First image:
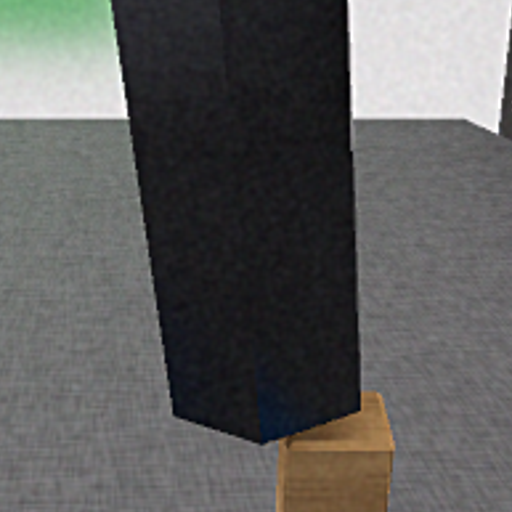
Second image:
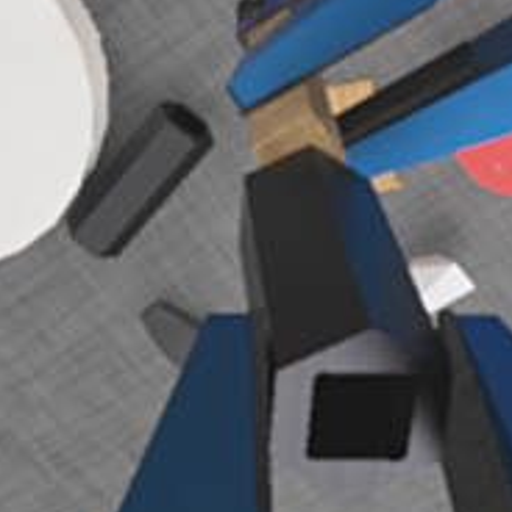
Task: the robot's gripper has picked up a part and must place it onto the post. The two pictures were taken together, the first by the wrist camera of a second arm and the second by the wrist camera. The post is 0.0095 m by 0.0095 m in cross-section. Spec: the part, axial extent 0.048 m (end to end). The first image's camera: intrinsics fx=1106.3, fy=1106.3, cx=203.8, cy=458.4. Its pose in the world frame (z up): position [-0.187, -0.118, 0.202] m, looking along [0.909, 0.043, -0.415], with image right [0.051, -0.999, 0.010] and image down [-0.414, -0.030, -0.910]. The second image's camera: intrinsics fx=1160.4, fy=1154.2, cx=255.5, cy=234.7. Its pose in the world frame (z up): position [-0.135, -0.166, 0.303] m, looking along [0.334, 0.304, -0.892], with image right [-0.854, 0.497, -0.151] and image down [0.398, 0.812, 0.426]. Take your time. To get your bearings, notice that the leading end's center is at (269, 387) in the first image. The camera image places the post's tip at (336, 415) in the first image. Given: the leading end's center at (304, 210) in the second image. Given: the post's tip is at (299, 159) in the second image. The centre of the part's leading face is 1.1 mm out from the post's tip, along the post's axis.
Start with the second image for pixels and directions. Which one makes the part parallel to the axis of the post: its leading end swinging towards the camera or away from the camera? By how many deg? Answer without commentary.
Away, 6 deg
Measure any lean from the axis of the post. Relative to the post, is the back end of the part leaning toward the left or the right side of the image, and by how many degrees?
Toward the right side, 3 degrees
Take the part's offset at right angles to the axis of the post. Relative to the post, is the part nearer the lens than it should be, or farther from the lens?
Farther
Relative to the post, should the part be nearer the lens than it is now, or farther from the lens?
Nearer
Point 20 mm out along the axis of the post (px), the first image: (353, 203)
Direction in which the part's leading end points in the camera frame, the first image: [0.11, 0.81, 0.58]
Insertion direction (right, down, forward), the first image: [0.00, 0.82, 0.57]
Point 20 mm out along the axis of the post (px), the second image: (307, 210)
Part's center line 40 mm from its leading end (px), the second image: (349, 374)
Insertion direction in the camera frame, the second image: [-0.01, -0.35, 0.94]
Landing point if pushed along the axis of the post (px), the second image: (303, 208)
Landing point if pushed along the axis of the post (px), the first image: (269, 397)
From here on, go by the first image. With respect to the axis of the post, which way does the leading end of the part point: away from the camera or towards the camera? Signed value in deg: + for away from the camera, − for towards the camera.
1
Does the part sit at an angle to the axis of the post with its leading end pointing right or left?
Right
